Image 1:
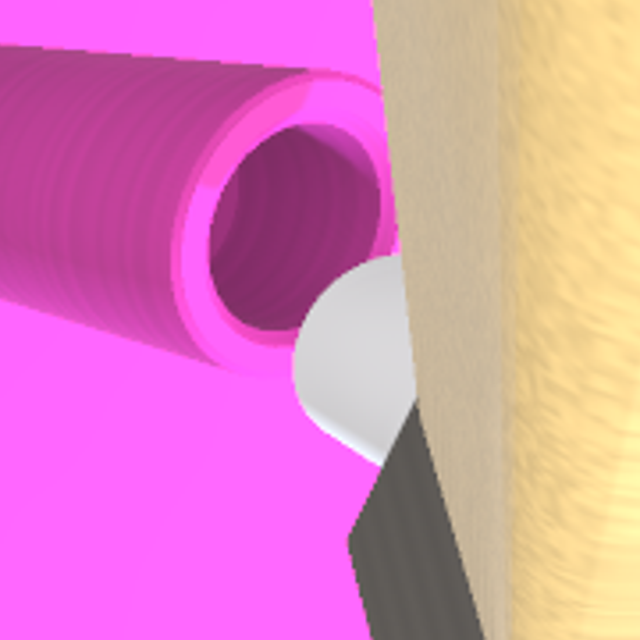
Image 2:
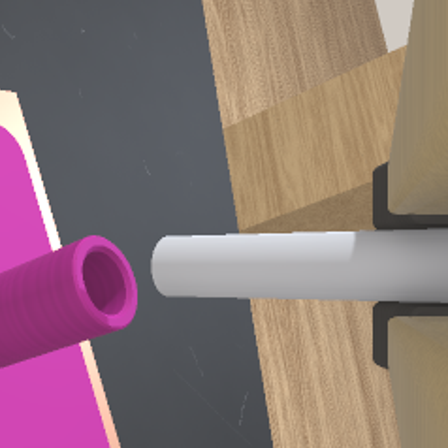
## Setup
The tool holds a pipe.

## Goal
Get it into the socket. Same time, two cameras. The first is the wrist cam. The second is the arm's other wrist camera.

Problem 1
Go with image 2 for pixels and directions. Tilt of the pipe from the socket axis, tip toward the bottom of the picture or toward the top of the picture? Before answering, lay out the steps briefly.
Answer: Tip at [168, 266]
30 mm back along its center line: [356, 265]
If it were straight, that would be at [346, 201]
The difference has a component of 63.6 px toward the bottom of the picture
At about 7.43 px/mm, that's 63.6 / 7.43 = 8.6 mm
Its back end leans asin(8.6 / 30) = 17° that way, so its tip points toward the top of the picture
So: up
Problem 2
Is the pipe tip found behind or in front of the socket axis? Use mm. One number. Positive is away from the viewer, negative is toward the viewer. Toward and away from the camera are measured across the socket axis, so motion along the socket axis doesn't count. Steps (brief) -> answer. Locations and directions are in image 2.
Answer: Image 2: tip at [168, 266], socket at [108, 281]
Image 1: tip at [385, 351], socket at [303, 230]
Let g be the gap along the axis, d the offset away from image 2's camera, and s the offset downward in image 2
s ≈ 1.0 mm
In image 2 it looks 9.6 mm out along the axis: 0.81 g + 0.59 d = 9.6
In image 1 it looks 4.7 mm across the axis (down is positive): 0.93 d + 0.37 s = 4.7
Solving: g = 8.5 mm, d = 4.7 mm
So: 4.7
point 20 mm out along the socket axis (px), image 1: [575, 284]
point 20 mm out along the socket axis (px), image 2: [215, 241]
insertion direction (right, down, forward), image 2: [-0.81, 0.29, 0.51]
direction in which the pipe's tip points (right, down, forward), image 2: [-0.84, 0.00, 0.54]
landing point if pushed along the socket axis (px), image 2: [126, 281]
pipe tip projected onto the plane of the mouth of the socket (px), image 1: [286, 324]
